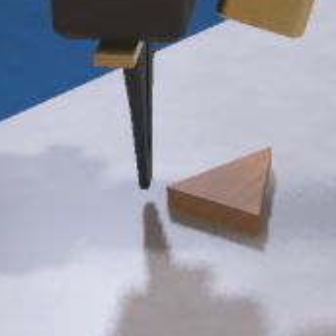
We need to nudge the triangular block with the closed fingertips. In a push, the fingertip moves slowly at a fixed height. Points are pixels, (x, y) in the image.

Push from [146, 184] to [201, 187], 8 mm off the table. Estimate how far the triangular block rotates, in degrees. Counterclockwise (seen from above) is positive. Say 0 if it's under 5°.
18
